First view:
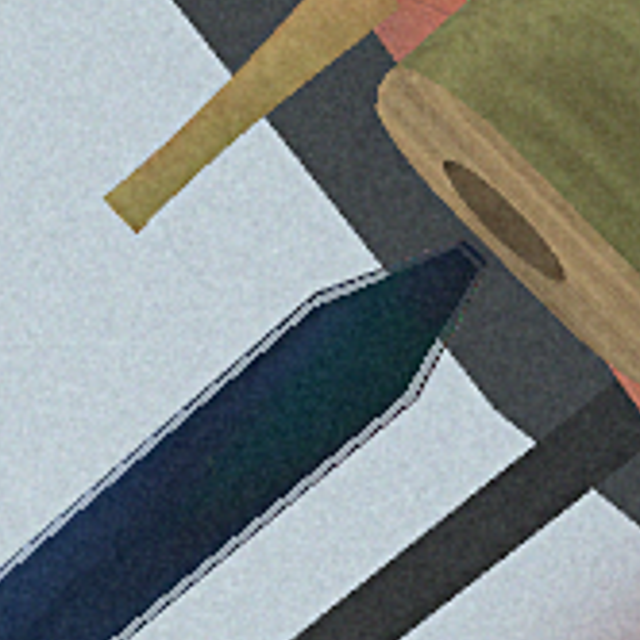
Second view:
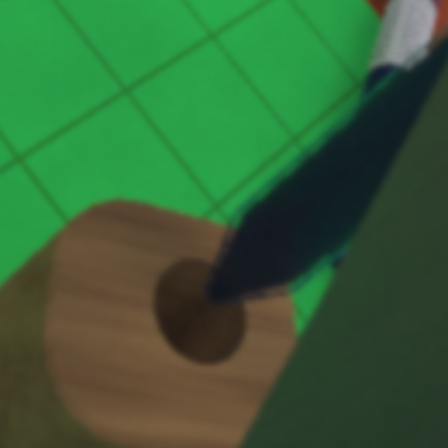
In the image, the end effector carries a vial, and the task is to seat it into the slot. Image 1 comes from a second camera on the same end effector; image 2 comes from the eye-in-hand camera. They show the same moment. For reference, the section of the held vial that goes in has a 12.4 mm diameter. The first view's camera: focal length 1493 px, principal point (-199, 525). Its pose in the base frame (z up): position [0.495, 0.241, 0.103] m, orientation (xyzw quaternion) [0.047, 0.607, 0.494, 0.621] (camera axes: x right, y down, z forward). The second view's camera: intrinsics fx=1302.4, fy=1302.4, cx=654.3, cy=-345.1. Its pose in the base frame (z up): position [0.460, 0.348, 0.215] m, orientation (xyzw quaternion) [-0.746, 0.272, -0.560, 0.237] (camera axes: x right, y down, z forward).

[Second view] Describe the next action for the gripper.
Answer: It's lined up and straight, so push it straight in.
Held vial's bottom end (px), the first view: (474, 253)
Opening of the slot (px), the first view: (503, 221)
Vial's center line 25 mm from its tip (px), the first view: (236, 455)
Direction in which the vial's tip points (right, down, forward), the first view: [0.71, -0.66, -0.26]
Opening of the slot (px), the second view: (201, 310)
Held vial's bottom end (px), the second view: (213, 294)
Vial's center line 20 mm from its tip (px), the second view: (315, 207)
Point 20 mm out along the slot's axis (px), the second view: (301, 224)
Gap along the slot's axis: 3 mm
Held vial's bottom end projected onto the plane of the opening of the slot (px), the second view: (197, 308)
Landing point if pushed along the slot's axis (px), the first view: (506, 225)
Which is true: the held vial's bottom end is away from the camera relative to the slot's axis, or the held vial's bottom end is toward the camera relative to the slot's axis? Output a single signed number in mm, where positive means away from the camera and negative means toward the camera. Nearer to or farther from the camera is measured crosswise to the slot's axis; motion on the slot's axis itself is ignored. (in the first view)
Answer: 0
